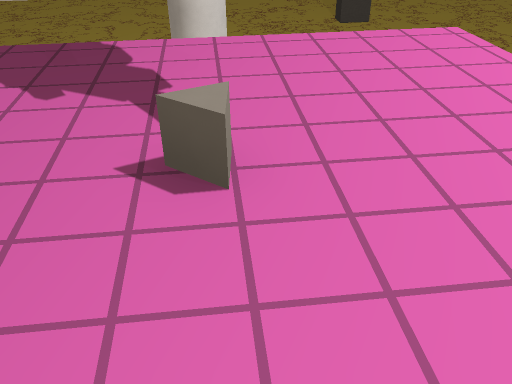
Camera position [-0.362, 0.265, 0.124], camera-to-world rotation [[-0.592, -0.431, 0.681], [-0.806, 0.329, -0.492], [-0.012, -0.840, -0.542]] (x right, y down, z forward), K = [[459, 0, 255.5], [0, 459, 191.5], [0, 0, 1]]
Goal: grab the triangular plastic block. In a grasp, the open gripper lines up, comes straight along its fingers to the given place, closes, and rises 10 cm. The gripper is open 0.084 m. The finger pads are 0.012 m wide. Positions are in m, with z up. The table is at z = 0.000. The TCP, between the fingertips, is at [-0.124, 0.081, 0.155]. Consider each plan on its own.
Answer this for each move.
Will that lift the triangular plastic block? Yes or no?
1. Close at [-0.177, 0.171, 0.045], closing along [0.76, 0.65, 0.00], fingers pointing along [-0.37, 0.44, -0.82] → No
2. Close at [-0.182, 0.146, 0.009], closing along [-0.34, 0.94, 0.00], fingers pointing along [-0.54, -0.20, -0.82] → Yes
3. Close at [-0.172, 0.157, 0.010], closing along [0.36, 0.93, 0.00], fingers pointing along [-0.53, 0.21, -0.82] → Yes
